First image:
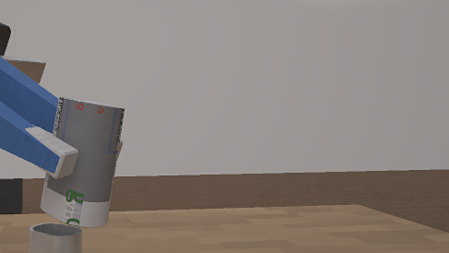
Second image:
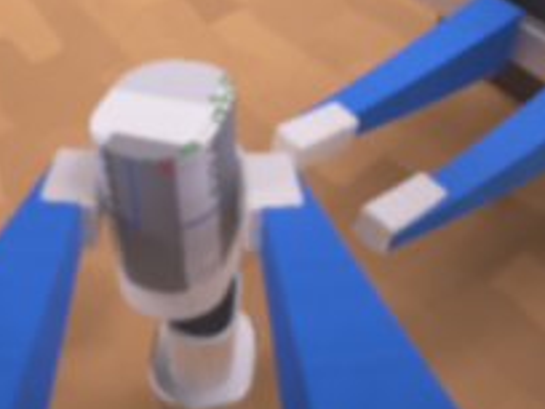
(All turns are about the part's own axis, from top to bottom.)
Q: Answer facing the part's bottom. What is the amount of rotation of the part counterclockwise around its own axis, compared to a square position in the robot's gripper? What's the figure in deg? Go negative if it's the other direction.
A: 20

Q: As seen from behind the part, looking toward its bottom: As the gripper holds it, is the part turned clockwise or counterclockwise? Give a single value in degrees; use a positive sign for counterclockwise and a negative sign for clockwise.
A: -20

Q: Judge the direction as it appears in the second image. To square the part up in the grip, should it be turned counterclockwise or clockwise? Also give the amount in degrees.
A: Counterclockwise, 20 degrees

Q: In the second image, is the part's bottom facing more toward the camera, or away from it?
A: Away

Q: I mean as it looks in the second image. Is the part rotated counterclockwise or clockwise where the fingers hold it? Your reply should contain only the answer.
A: Clockwise
